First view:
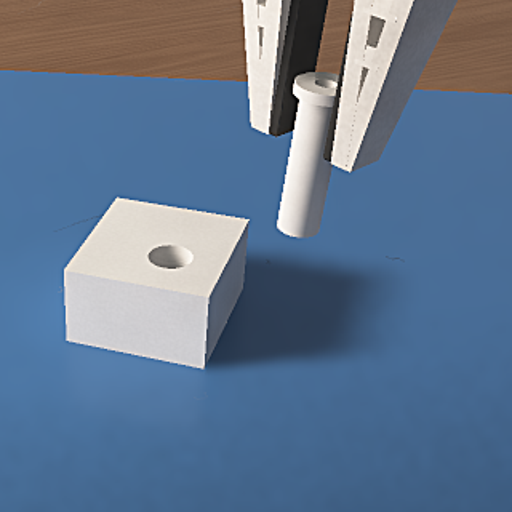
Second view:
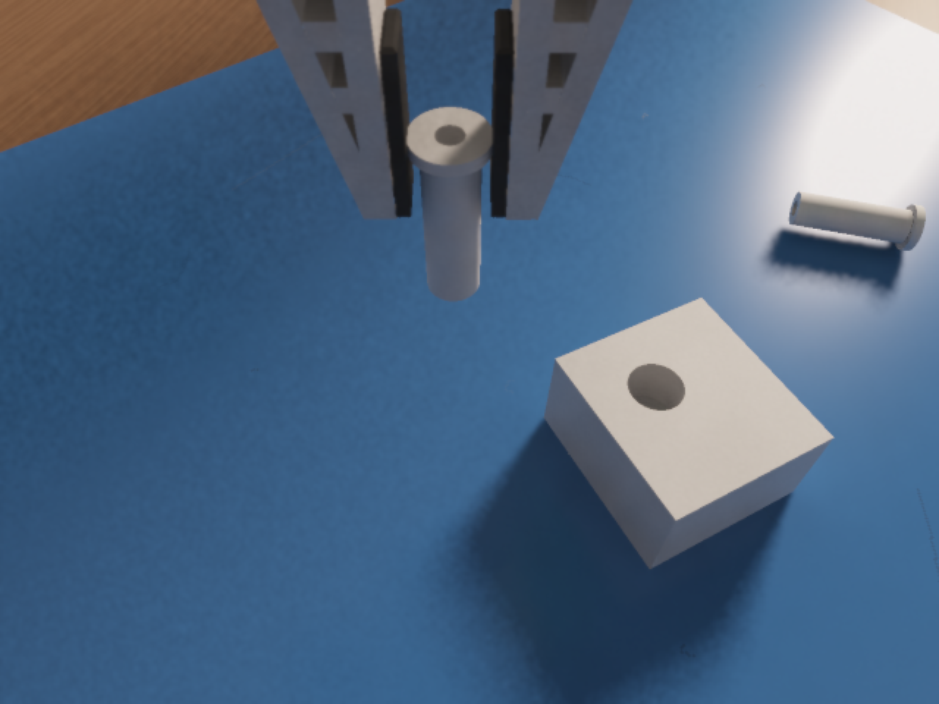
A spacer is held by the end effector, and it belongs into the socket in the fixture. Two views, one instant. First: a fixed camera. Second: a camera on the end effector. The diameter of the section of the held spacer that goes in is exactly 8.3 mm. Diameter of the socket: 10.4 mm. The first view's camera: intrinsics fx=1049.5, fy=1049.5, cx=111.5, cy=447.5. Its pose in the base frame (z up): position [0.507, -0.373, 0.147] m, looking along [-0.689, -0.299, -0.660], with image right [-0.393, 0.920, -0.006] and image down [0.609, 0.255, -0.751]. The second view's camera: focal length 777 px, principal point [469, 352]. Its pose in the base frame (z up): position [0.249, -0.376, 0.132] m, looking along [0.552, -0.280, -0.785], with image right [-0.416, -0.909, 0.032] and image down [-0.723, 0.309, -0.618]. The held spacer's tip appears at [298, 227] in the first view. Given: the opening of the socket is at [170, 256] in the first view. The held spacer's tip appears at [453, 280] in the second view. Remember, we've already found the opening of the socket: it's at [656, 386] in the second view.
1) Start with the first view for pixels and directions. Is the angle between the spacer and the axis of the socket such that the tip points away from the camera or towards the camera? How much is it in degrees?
Towards, 1°
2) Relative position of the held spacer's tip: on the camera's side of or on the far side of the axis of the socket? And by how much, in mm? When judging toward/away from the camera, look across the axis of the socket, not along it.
Camera's side, 26 mm
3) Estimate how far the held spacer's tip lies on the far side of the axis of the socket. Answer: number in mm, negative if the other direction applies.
-26
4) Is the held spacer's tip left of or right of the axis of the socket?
Right
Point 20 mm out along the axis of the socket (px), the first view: [173, 177]
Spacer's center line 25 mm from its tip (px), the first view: [322, 102]
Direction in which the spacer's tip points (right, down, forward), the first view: [-0.06, 0.76, 0.65]
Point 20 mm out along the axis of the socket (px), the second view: [683, 313]
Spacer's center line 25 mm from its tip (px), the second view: [450, 156]
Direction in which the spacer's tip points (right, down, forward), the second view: [0.00, 0.57, 0.82]
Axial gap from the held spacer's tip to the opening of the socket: 24 mm
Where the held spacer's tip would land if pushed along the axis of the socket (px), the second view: [451, 371]
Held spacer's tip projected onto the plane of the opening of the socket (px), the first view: [285, 328]
